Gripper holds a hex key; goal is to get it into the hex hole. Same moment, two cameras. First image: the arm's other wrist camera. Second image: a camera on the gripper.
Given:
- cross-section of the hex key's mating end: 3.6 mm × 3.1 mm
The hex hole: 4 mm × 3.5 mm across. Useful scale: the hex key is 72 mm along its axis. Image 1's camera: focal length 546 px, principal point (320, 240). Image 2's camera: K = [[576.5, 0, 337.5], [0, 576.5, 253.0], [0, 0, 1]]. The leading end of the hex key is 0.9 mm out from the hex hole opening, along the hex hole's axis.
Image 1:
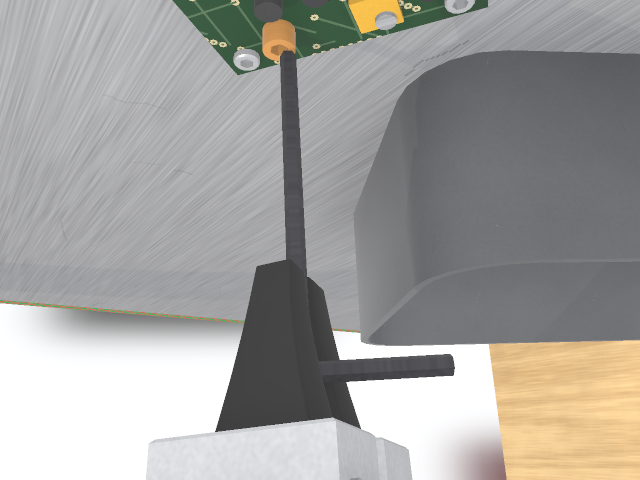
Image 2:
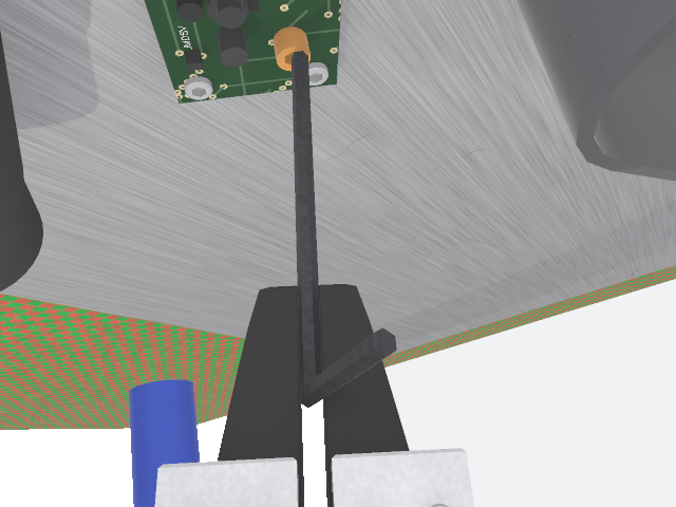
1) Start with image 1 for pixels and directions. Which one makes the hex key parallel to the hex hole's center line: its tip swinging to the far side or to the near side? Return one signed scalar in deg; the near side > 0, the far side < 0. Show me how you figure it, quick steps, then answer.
Tip at (288, 55)
30 mm back along its center line: (292, 167)
If it were straight, that would be at (290, 179)
The difference has a component of 9.9 px to the near side
At about 2.2 px/mm, that's 9.9 / 2.2 = 4.5 mm
Its back end leans asin(4.5 / 30) = 9° that way, so its tip points to the far side
Answer: 9
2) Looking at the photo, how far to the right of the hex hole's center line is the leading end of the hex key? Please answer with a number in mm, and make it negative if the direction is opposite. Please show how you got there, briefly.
Tip at (288, 55), hex hole at (279, 50)
Gap along the axis ≈ 0.9 mm
Pushed straight in, it lands at (287, 51)
Its miss has a component of 8.8 px right
Scale that way ≈ 4.55 px/mm
Offset = 8.8 / 4.55 = 1.9 mm
Answer: 1.9
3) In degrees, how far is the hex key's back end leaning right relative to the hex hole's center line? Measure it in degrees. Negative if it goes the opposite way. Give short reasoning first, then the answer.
Tip at (288, 55)
30 mm back along its center line: (292, 167)
If it were straight, that would be at (290, 179)
The difference has a component of 2.1 px right
At about 5.03 px/mm, that's 2.1 / 5.03 = 0.4 mm
Its back end leans asin(0.4 / 30) = 1° that way, so its tip points left
Answer: 1
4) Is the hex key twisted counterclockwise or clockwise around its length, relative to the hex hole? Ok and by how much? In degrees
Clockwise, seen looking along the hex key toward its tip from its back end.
Clockwise, 21°
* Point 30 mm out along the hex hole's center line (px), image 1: (280, 174)
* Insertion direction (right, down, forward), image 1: [-0.03, -0.95, 0.32]
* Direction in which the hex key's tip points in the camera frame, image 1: [-0.06, -0.89, 0.46]
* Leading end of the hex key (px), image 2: (299, 56)
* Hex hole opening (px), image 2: (293, 59)
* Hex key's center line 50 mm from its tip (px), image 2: (307, 273)
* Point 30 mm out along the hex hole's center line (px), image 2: (318, 181)
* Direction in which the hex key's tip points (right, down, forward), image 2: [-0.06, -0.89, 0.46]
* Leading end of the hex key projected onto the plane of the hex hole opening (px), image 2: (299, 53)
